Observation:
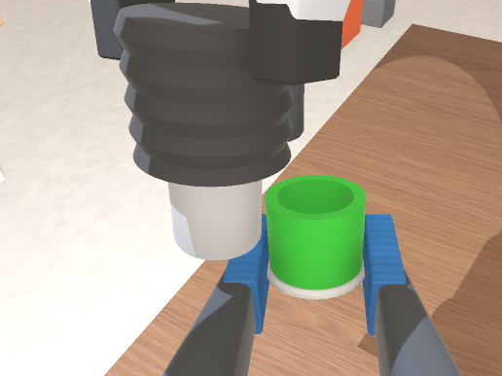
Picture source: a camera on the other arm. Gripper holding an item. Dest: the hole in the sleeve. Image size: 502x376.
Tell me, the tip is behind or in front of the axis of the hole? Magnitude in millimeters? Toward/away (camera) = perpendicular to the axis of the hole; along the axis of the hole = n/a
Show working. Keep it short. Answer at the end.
Tip at (218, 235), hole at (315, 195)
Gap along the axis ≈ 1.4 mm
Pushed straight in, it lands at (219, 241)
Its miss has a component of 39.9 px toward the viewer
Scale that way ≈ 1.98 px/mm
Offset = 39.9 / 1.98 = 20.2 mm
So: 20.2 mm in front
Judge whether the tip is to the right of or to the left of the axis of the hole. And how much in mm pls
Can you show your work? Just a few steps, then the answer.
Tip at (218, 235), hole at (315, 195)
Gap along the axis ≈ 1.4 mm
Pushed straight in, it lands at (219, 241)
Its miss has a component of 98.0 px to the left
Scale that way ≈ 4.13 px/mm
Offset = 98.0 / 4.13 = 23.7 mm
So: 23.7 mm left
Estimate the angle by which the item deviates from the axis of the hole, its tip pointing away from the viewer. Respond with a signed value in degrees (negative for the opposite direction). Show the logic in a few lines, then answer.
If it were straight, the item would be seen about 59° from end-on
It's seen about 56° from end-on
Its tail end leans 59 - 56 = 3° toward the viewer, so its tip points away from the viewer
So: 3
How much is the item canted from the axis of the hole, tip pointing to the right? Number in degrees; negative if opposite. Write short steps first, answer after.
Tip at (218, 235)
30 mm back along its center line: (212, 100)
If it were straight, that would be at (200, 98)
The difference has a component of 13.0 px to the right
At about 5.51 px/mm, that's 13.0 / 5.51 = 2.4 mm
Its tail end leans asin(2.4 / 30) = 5° that way, so its tip points to the left
So: -5
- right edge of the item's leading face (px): (259, 235)
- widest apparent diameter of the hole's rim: 77 px
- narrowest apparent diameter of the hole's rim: 34 px
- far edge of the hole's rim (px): (311, 179)
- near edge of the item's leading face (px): (215, 260)
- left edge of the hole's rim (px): (276, 197)
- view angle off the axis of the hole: 64 deg
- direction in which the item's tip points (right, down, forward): [-0.07, 0.84, 0.53]
